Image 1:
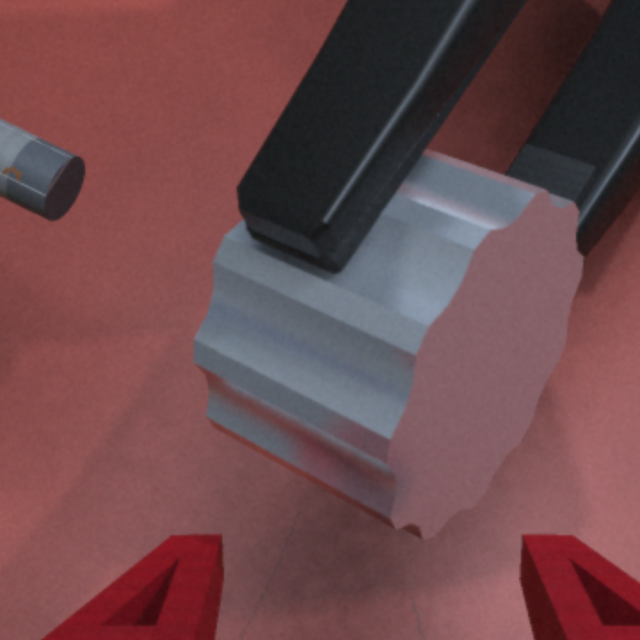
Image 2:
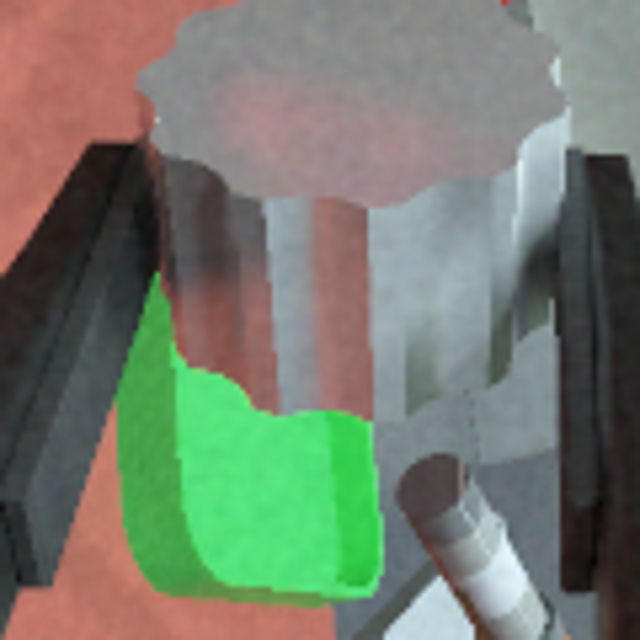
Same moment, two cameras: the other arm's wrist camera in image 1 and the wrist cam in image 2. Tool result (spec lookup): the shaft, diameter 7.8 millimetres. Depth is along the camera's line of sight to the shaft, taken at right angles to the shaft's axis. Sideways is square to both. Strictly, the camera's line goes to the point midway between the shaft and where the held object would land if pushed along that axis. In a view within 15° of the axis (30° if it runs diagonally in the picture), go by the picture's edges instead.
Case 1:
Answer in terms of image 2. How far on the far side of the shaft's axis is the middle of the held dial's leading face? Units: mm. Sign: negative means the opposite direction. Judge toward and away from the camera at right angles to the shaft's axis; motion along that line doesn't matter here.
-2.5
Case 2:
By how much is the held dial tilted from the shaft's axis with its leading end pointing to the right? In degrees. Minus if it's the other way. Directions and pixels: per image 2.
-20
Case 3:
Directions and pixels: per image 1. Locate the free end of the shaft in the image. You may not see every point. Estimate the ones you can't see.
[65, 189]
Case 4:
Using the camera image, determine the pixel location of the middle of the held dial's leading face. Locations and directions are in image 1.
[311, 288]
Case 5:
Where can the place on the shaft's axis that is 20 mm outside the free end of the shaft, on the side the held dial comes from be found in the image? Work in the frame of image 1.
[223, 266]
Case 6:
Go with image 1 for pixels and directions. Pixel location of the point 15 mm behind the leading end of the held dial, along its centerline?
[435, 343]
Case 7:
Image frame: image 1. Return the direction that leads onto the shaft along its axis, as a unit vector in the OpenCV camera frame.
[-0.89, -0.43, 0.15]
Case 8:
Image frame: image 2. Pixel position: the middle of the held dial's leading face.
[363, 279]
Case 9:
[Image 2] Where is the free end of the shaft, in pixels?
[432, 485]
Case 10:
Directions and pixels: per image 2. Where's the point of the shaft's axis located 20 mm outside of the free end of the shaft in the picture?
[358, 361]
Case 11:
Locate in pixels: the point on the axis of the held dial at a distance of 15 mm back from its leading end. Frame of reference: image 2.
[359, 141]
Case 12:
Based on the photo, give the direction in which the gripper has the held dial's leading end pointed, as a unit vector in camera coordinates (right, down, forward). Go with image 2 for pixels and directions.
[-0.05, 0.85, 0.53]
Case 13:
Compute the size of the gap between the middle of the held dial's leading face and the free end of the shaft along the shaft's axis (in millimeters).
30.4 mm
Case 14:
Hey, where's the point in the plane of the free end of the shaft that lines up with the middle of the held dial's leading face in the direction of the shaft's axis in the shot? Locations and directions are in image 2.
[475, 480]
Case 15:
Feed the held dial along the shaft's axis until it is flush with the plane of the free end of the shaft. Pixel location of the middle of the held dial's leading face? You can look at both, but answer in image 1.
[57, 164]
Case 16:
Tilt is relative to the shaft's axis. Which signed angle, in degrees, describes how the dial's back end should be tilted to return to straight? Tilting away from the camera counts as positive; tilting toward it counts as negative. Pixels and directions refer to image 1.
+20°
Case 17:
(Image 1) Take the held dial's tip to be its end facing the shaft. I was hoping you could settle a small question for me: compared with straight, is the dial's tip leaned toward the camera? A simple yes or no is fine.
No
